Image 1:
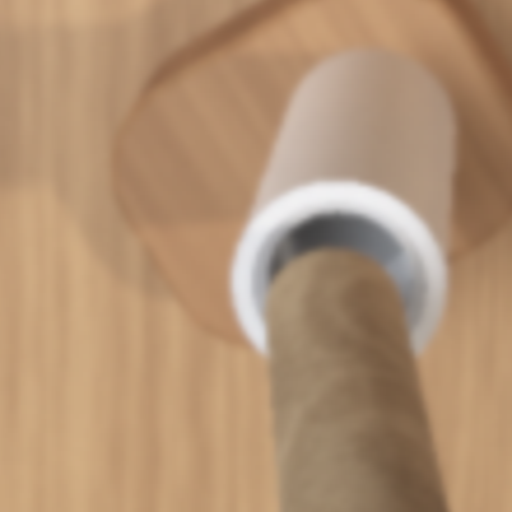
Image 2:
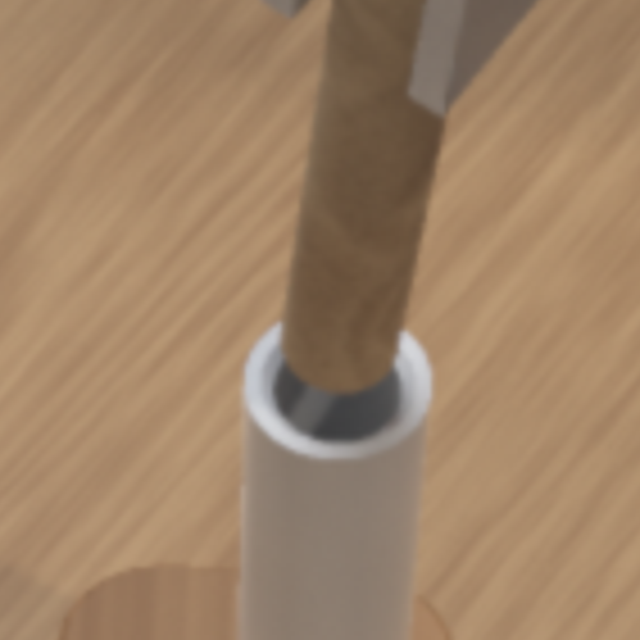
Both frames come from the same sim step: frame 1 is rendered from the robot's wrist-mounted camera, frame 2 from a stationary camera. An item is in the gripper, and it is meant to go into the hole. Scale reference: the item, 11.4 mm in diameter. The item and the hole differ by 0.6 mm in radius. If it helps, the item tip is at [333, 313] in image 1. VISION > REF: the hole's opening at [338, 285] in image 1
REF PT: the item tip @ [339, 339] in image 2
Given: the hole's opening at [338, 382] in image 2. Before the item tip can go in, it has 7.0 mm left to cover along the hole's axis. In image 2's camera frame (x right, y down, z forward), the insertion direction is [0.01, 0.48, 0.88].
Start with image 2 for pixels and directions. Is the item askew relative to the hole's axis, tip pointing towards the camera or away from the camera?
Away

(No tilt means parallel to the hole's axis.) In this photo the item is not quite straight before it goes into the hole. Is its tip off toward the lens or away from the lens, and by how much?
Away from the lens, 8°

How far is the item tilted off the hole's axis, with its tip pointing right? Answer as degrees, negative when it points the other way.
-4

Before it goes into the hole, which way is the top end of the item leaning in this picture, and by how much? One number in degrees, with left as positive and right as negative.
-4°
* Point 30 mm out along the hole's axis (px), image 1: [312, 411]
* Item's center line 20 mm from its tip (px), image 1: [349, 420]
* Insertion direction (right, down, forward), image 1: [0.13, -0.23, 0.97]
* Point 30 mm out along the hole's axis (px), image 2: [348, 183]
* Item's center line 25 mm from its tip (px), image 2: [364, 203]
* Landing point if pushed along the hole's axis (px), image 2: [337, 383]
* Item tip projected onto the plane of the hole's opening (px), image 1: [338, 287]
